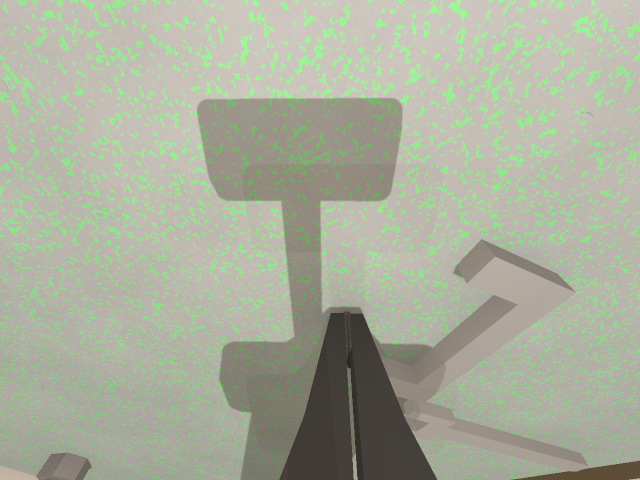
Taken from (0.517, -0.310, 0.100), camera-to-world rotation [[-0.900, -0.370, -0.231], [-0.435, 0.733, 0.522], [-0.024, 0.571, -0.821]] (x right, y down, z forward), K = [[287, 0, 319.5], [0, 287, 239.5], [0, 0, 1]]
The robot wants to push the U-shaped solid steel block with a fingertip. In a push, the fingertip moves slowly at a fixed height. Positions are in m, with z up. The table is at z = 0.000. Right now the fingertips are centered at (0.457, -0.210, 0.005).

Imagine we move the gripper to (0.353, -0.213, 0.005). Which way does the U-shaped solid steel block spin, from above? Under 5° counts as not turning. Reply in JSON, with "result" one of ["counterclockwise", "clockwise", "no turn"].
{"result": "counterclockwise"}
